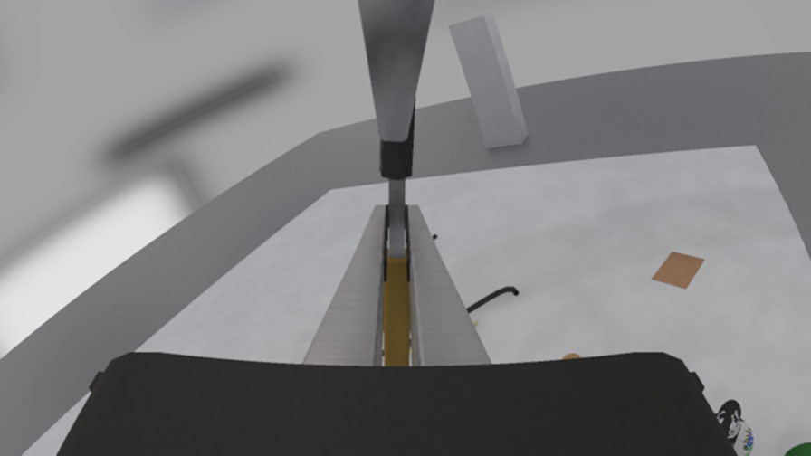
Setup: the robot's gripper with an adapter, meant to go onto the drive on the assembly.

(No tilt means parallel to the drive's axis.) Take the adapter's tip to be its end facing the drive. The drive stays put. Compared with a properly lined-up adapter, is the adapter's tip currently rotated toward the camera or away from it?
The tip is rotated 5° away from the camera.
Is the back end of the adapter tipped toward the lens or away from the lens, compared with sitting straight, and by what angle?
Toward the lens, 5°
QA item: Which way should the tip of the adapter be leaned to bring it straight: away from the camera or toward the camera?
The tip should be leaned 5° toward the camera.
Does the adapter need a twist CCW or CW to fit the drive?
It needs a 21° twist CCW.
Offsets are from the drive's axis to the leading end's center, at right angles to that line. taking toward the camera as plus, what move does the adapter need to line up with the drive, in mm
+2.6 mm
